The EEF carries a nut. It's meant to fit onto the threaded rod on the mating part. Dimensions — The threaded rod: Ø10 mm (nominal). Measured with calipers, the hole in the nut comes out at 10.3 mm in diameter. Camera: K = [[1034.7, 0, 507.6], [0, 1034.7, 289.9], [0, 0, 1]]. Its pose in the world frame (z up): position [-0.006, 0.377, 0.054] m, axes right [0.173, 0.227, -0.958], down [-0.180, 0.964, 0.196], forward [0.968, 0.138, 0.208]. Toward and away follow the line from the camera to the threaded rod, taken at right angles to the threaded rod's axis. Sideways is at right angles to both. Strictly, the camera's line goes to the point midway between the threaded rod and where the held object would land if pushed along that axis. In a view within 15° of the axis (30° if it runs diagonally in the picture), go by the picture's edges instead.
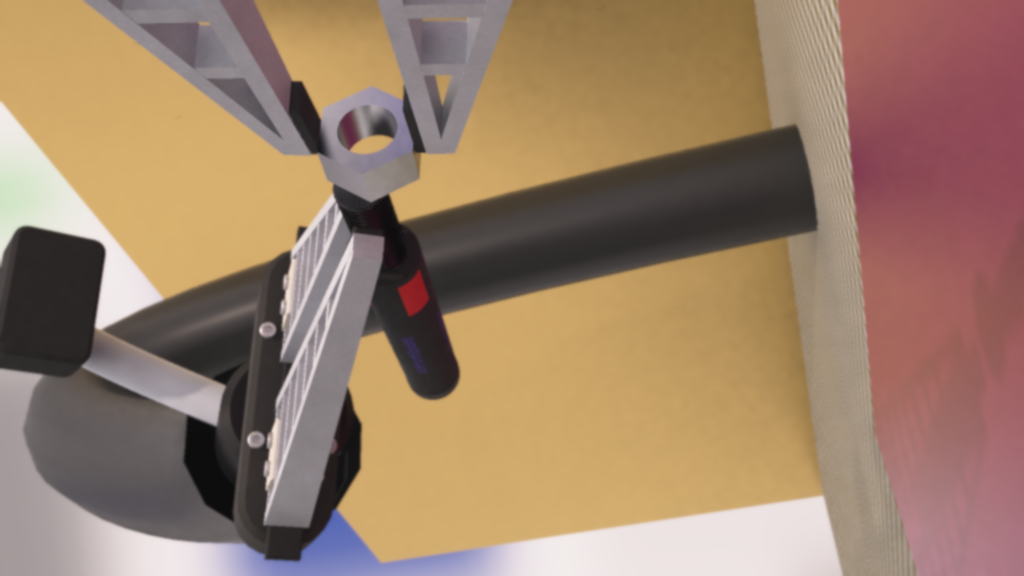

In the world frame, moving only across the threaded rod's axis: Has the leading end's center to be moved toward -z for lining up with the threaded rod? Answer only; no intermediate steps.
No
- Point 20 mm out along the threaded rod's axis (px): x=336, y=130
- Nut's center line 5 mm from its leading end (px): x=370, y=141
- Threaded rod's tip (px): x=358, y=186
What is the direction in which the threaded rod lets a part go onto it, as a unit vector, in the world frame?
[0.84, 0.49, 0.22]
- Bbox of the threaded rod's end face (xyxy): [332, 163, 384, 209]
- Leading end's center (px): x=375, y=159
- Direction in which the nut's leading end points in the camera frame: [0.06, 0.48, 0.88]
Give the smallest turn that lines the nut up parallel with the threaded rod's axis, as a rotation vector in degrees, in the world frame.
[1, 1, -7]
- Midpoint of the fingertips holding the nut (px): x=369, y=139
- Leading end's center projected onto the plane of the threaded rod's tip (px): x=382, y=179
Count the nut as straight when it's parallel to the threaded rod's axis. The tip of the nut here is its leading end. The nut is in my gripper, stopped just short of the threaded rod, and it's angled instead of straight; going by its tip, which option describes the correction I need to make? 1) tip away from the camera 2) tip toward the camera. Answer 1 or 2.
1
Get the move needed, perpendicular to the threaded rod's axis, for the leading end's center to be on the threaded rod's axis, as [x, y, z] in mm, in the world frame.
[-1.2, 0.2, 4.4]
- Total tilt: 7 deg
